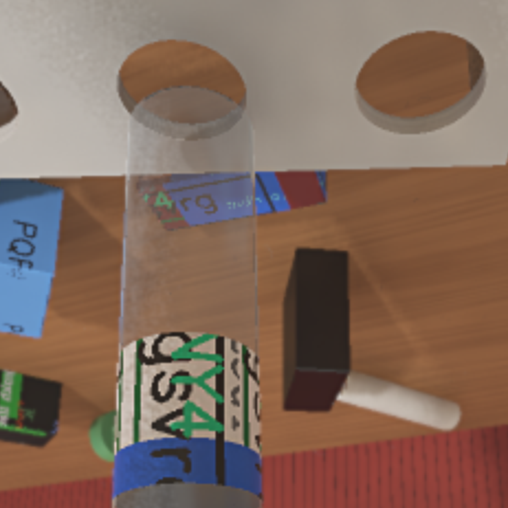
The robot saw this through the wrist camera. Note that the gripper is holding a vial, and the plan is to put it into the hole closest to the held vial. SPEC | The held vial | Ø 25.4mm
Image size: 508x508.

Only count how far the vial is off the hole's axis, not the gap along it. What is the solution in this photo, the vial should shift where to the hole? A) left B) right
A
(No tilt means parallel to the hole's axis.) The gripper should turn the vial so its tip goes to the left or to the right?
So the tip goes to the right.
